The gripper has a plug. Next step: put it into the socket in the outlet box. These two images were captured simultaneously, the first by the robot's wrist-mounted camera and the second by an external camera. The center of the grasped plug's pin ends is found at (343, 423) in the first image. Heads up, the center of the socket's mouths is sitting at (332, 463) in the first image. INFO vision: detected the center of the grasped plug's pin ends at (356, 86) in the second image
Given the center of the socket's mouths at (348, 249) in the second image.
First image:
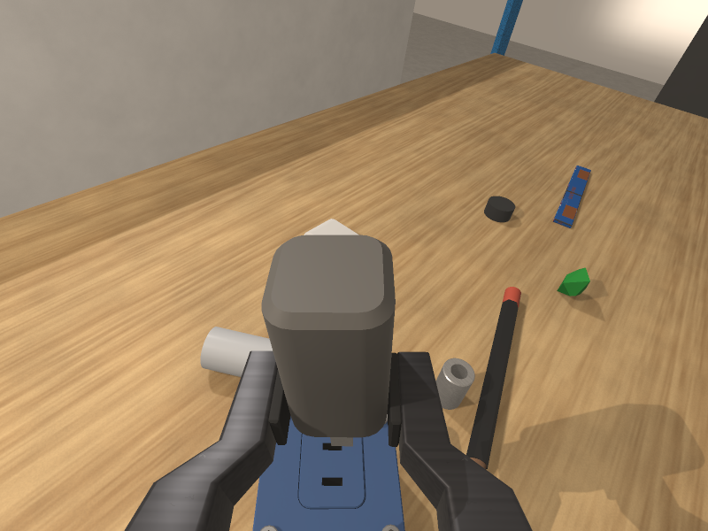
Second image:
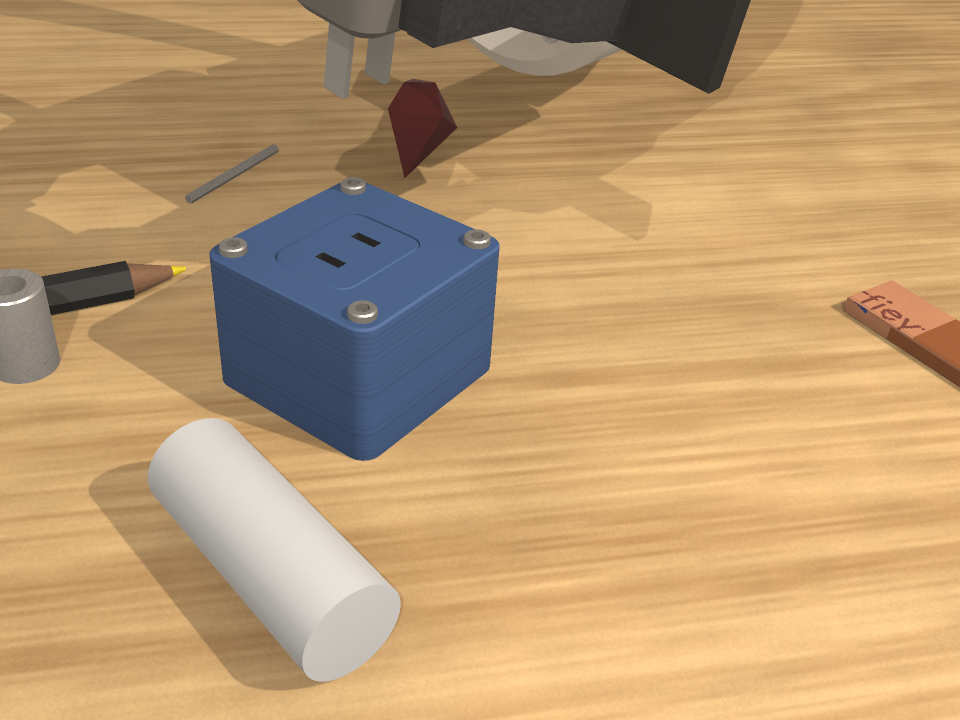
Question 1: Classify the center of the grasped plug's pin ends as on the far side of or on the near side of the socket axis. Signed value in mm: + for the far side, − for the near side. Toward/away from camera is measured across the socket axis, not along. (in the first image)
-3.5
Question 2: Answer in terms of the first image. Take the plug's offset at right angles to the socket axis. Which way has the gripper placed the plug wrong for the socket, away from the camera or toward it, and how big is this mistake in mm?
Toward the camera, 3.5 mm.
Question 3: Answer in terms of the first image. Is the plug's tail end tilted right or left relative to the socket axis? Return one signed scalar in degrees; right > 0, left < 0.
-8
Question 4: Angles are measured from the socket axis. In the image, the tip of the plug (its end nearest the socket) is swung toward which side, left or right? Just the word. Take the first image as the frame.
right
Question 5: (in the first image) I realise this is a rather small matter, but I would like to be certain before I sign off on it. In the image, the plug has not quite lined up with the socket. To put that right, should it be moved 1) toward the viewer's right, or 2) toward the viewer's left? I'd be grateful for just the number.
2
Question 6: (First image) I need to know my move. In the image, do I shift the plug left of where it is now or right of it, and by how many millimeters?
Left of it, 0.8 mm
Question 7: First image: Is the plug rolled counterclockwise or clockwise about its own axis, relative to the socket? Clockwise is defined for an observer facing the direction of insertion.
clockwise
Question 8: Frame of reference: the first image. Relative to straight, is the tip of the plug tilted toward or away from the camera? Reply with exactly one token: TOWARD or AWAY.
AWAY
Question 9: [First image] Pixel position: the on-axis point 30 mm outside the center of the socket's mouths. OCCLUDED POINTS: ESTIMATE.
(339, 427)
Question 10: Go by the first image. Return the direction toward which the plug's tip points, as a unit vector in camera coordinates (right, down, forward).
[0.02, 0.73, 0.69]
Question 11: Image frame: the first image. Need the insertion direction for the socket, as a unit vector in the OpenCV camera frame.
[-0.12, 0.73, 0.67]
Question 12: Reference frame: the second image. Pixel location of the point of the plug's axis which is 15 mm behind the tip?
(363, 22)
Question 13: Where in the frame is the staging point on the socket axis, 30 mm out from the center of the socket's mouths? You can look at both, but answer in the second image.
(346, 135)
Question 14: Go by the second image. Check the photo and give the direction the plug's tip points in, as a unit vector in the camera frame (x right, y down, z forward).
[-0.17, 0.74, 0.65]
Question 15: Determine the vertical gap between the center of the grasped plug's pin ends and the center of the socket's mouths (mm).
40.6 mm
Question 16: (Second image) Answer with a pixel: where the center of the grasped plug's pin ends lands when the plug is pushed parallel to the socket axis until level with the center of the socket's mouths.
(358, 243)
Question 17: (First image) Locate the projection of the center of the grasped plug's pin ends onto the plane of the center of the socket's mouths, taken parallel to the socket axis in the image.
(332, 473)
